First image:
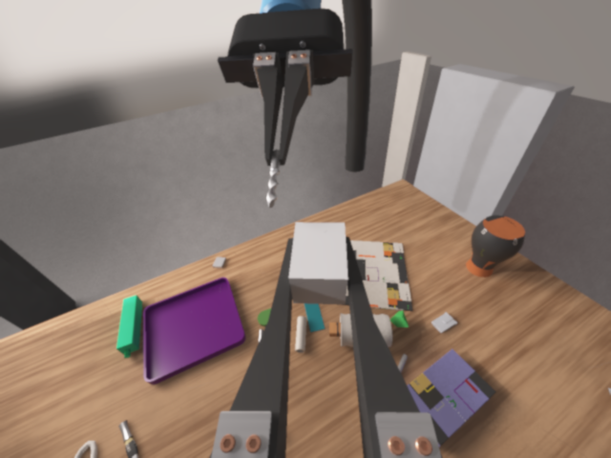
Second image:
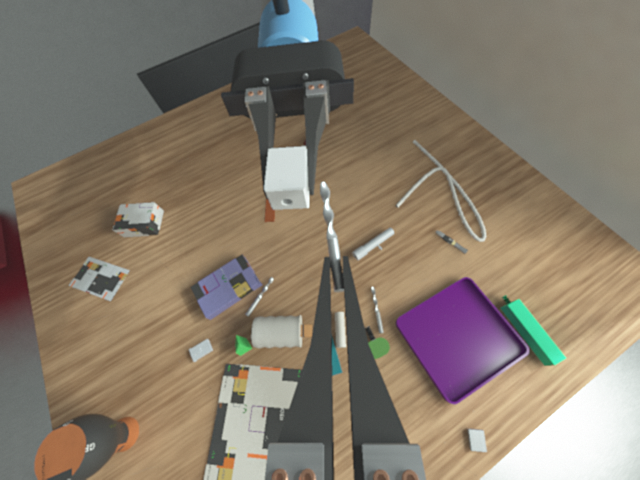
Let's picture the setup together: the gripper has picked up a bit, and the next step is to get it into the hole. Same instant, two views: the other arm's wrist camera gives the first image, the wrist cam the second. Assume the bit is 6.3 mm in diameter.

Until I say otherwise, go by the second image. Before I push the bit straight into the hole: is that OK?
No. Swing the bit's back end 7° left and 5° towards the camera, pivoting on its leading end. Shift the bit 24 mm left and 27 mm away from the camera. Then guide it straight in.
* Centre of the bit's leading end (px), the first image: (271, 203)
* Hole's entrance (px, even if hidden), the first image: (321, 238)
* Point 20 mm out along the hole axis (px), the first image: (322, 215)
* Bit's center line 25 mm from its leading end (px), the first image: (274, 181)
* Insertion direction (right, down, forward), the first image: [-0.06, 0.72, -0.69]
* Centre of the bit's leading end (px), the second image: (323, 184)
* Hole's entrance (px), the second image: (287, 202)
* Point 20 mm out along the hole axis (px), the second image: (285, 226)
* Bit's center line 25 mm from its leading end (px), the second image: (329, 219)
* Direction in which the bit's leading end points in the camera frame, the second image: [-0.12, -0.92, 0.37]
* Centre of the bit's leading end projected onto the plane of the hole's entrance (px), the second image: (323, 178)
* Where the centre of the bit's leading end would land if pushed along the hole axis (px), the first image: (270, 209)

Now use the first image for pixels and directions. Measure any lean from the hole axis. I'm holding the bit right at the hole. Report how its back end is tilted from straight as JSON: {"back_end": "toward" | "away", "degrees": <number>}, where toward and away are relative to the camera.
{"back_end": "away", "degrees": 7}

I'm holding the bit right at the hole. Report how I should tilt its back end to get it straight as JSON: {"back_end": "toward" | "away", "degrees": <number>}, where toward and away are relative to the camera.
{"back_end": "toward", "degrees": 7}
